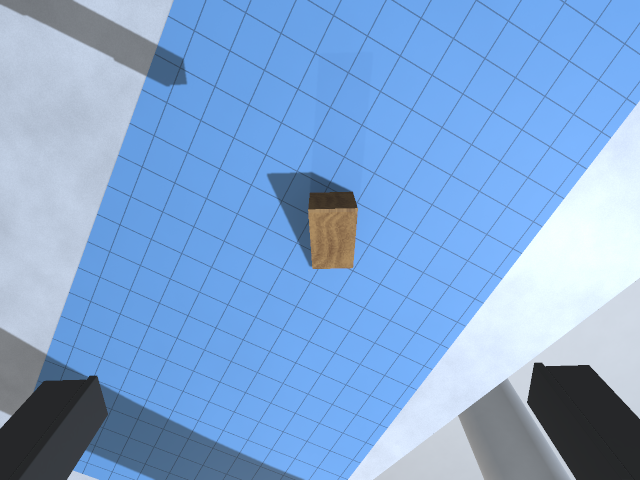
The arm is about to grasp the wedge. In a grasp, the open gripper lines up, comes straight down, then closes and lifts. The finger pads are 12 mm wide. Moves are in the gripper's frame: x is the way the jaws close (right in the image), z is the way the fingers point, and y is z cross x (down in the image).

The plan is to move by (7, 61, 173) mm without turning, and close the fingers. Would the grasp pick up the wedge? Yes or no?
No

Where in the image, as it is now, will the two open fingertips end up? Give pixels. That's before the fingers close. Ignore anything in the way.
(256, 286) and (407, 281)

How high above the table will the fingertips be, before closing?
9 mm
